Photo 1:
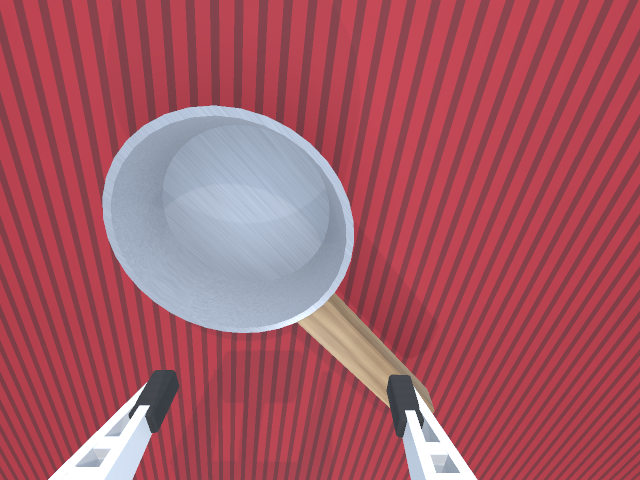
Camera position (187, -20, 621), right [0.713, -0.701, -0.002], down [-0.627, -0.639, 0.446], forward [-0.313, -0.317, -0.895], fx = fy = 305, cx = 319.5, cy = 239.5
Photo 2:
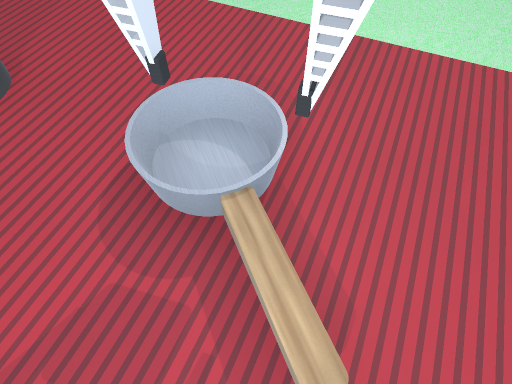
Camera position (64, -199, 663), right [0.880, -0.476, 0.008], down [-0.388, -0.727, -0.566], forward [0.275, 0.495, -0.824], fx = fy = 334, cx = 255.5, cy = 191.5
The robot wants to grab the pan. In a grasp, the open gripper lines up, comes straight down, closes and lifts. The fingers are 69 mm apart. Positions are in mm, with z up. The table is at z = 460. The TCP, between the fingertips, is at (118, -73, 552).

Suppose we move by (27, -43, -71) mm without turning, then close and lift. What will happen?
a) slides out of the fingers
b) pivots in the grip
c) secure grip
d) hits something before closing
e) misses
d

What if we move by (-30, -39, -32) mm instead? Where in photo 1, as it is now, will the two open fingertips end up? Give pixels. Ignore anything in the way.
(238, 391) and (378, 394)

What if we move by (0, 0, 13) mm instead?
(159, 417) and (396, 421)

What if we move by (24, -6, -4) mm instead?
(242, 341) and (456, 345)

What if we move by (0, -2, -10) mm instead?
(193, 357) and (385, 361)

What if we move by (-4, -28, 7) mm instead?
(231, 441) and (433, 445)

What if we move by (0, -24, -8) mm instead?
(240, 391) and (422, 395)

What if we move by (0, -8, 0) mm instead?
(198, 390) and (402, 394)
